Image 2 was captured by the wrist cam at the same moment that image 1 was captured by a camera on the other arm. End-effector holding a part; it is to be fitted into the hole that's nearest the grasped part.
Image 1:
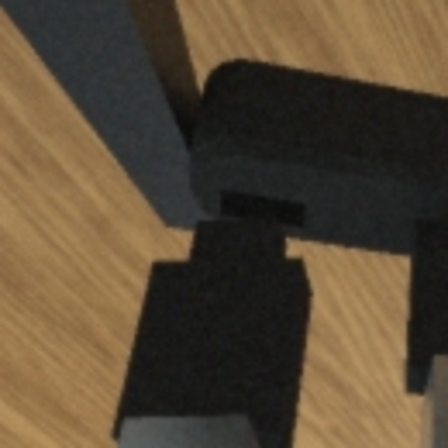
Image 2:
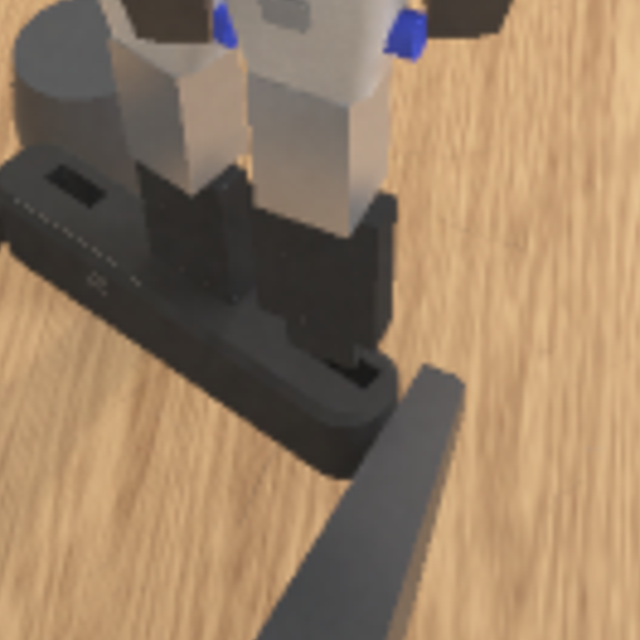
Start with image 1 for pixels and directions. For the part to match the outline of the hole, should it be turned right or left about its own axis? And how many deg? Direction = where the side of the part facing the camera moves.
Right, 15°
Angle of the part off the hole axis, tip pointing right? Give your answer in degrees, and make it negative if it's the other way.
1
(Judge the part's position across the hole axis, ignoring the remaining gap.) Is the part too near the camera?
Yes
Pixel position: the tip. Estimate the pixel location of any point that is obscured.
[242, 230]
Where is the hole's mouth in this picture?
[261, 209]
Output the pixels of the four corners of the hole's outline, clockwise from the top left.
[217, 189], [305, 203], [303, 228], [219, 214]
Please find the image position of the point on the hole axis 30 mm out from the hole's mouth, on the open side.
[235, 392]
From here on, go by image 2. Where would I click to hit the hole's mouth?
[344, 362]
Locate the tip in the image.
[326, 348]
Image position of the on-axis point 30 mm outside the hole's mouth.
[344, 223]
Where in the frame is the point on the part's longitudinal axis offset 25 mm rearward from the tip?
[323, 231]
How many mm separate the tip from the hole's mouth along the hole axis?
10 mm
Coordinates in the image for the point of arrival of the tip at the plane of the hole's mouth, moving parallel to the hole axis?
[326, 389]
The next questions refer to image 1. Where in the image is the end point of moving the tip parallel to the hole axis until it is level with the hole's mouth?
[251, 174]
